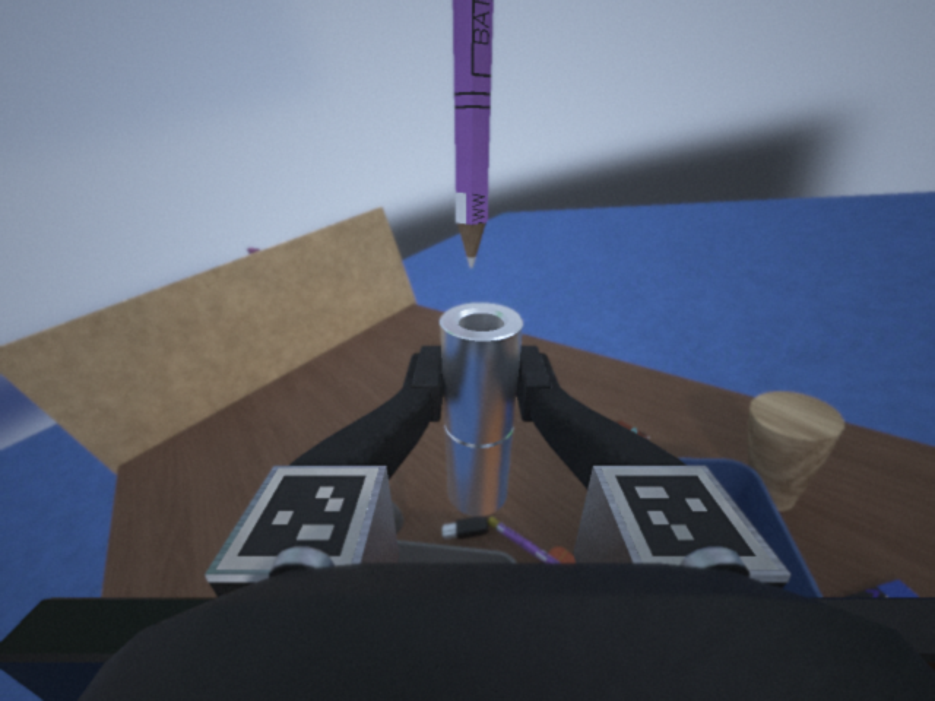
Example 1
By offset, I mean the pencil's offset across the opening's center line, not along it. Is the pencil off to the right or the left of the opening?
It's off to the left.
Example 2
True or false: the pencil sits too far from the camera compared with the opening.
True
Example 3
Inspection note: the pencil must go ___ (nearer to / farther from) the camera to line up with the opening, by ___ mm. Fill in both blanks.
Nearer to, 13.2 mm
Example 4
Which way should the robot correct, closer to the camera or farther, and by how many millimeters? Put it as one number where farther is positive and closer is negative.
-13.2 mm
